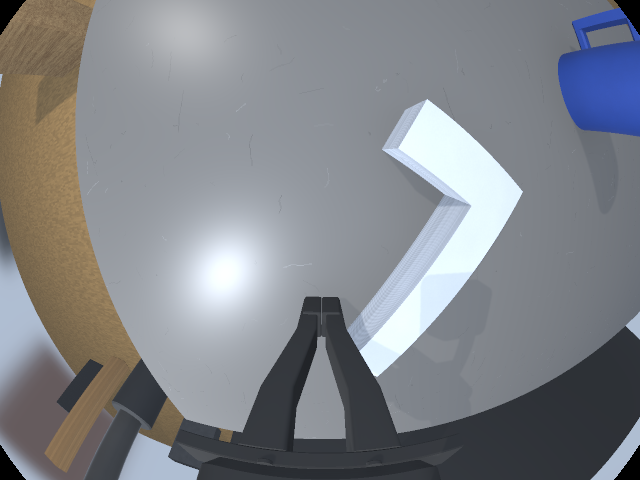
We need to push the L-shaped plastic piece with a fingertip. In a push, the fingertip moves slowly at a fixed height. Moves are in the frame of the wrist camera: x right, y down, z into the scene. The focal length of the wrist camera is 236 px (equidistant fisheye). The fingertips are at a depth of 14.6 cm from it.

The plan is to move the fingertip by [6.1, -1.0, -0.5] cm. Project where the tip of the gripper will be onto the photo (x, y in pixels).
[416, 292]

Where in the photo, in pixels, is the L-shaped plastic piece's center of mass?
[431, 250]

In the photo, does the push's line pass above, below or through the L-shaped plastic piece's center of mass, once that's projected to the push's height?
Below it

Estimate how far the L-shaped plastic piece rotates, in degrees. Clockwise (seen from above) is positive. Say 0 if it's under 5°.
-24

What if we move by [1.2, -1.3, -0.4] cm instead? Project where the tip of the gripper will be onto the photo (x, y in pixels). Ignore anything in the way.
[340, 290]

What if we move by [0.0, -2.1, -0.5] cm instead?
[321, 277]

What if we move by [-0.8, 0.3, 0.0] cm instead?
[309, 314]
